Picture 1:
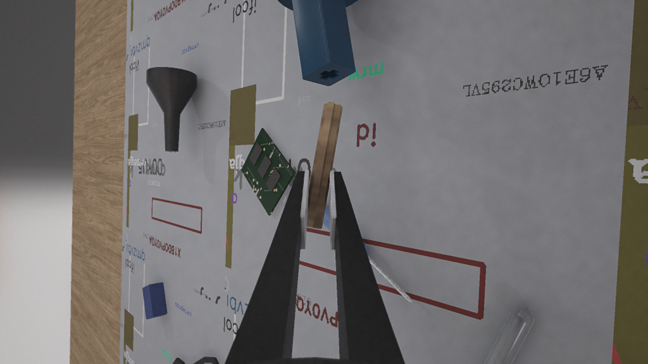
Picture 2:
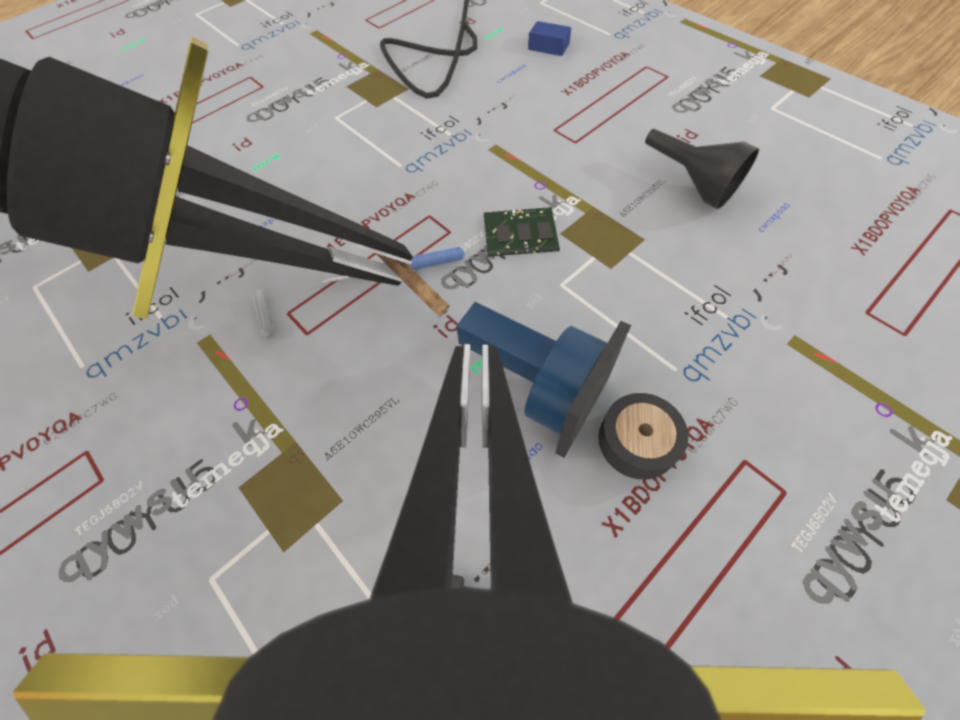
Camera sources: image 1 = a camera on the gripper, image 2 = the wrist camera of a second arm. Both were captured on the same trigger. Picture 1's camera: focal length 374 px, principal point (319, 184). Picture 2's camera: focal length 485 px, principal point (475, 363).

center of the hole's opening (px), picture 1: (329, 75)
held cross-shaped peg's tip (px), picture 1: (333, 104)
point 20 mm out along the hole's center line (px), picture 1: (335, 116)
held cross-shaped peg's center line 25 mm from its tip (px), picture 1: (324, 157)
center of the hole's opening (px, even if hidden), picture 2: (467, 323)
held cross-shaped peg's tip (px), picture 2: (444, 311)
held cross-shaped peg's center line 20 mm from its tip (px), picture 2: (419, 286)
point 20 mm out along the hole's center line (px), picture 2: (436, 307)
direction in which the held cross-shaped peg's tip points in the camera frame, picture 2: [0.69, 0.70, -0.19]
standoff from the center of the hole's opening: 0.0145 m
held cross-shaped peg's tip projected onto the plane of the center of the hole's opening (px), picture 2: (467, 322)
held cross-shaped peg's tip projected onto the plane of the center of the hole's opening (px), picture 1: (329, 75)
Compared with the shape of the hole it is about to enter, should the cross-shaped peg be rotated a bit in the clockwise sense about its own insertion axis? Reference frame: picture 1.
No
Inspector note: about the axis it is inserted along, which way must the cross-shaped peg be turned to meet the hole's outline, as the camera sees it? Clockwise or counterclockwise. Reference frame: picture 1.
counterclockwise
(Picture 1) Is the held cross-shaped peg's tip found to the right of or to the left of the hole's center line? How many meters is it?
0.0001 m left
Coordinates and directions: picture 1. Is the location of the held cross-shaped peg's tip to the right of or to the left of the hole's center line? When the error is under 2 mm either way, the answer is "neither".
neither
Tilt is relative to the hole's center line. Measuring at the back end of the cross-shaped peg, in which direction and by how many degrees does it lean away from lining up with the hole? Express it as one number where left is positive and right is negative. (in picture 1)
+18°
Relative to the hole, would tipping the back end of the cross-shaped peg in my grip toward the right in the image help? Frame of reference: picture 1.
Yes
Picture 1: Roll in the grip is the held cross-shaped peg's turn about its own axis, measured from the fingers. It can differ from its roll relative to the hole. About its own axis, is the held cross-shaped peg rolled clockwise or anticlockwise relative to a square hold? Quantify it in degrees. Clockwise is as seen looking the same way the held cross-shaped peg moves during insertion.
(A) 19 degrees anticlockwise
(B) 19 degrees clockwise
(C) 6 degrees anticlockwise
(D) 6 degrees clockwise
A
